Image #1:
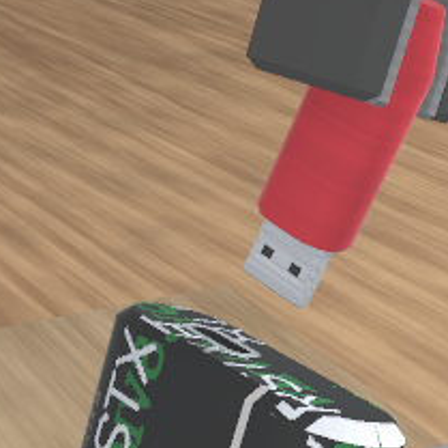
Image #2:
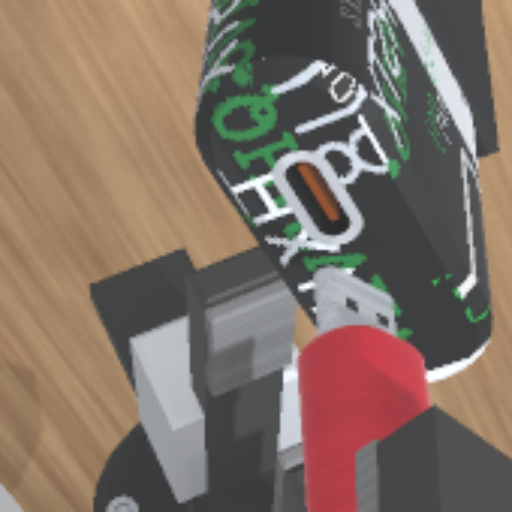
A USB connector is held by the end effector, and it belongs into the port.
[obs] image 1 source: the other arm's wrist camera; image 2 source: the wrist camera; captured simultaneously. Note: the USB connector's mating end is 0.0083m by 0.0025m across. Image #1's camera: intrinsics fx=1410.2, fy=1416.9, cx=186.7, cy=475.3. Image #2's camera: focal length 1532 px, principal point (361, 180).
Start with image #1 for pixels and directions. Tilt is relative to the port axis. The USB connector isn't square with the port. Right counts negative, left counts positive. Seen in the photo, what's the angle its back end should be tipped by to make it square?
8°
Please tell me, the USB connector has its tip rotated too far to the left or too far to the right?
Too far to the left.
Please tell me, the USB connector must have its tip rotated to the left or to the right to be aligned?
To the right.
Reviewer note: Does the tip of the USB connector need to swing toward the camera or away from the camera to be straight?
The tip needs to swing 11° toward the camera.
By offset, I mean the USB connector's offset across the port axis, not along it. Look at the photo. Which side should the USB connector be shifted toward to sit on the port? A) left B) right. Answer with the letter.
A
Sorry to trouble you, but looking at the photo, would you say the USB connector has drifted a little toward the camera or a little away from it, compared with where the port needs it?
toward
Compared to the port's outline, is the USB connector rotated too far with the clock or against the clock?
against
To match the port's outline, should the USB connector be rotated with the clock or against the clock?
with
